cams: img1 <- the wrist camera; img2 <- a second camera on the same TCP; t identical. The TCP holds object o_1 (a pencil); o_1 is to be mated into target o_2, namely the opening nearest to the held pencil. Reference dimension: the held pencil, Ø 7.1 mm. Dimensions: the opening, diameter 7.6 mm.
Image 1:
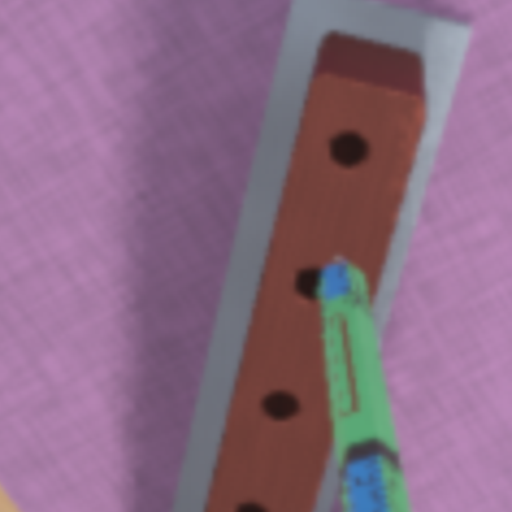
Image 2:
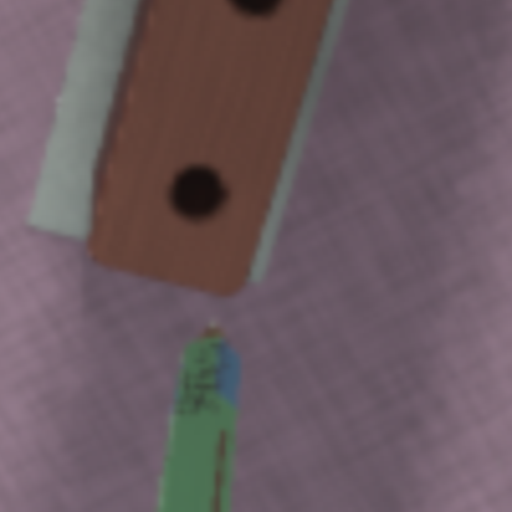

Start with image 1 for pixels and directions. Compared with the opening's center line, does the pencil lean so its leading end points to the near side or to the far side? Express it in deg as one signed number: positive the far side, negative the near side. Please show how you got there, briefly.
If it were straight, the pencil would be seen about 24° from end-on
It's seen about 20° from end-on
Its back end leans 24 - 20 = 4° to the near side, so its leading end points to the far side
Final answer: 4
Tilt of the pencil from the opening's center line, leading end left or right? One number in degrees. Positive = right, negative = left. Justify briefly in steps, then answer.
Leading end at (337, 257)
50 mm back along its center line: (358, 395)
If it were straight, that would be at (321, 416)
The difference has a component of 34.7 px right
At about 8.04 px/mm, that's 34.7 / 8.04 = 4.3 mm
Its back end leans asin(4.3 / 50) = 5° that way, so its leading end points left
Final answer: -5
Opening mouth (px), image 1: (347, 151)
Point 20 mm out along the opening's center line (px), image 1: (344, 187)
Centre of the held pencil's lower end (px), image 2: (214, 323)
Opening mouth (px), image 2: (198, 193)
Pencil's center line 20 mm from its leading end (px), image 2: (205, 400)
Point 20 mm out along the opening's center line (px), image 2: (204, 236)
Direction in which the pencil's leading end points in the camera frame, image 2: [0.10, -0.39, 0.91]
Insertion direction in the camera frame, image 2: [0.01, -0.34, 0.94]
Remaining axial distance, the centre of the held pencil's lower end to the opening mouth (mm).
Hard to tell from this far: roughly 48 to 74 mm. A closer look would help.
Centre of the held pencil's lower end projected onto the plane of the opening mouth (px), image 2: (197, 194)
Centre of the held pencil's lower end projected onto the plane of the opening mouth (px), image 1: (348, 151)
